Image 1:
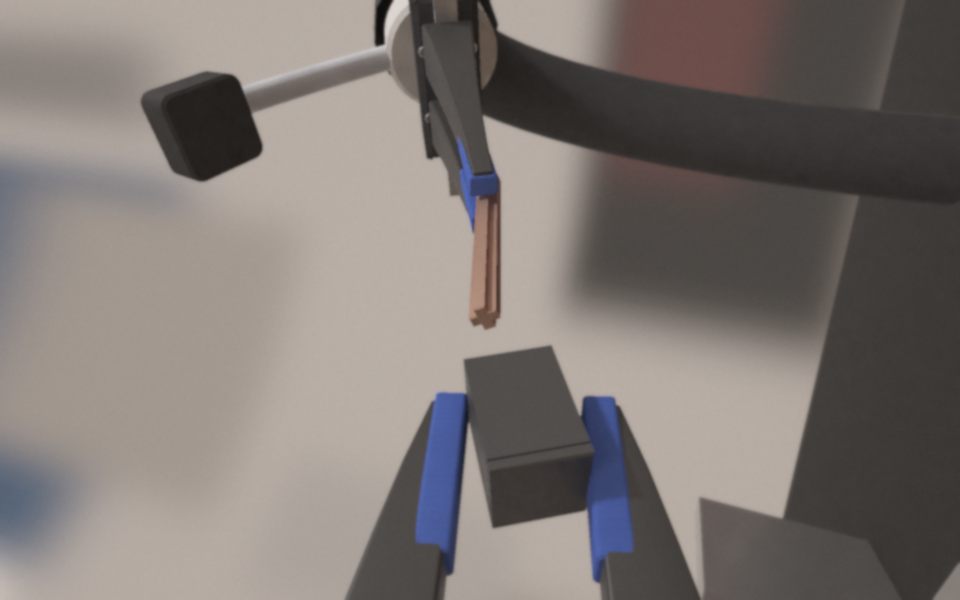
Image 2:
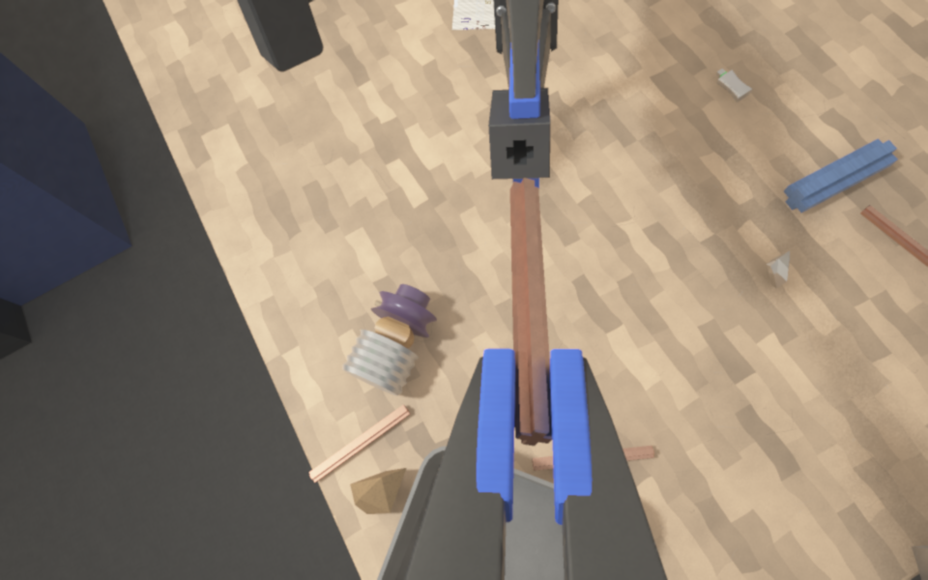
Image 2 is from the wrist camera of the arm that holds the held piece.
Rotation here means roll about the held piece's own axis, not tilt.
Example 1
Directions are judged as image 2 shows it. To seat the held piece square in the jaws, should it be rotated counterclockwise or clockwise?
counterclockwise

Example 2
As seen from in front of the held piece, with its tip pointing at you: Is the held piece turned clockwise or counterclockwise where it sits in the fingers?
counterclockwise

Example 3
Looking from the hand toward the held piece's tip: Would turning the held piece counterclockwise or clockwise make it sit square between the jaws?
counterclockwise
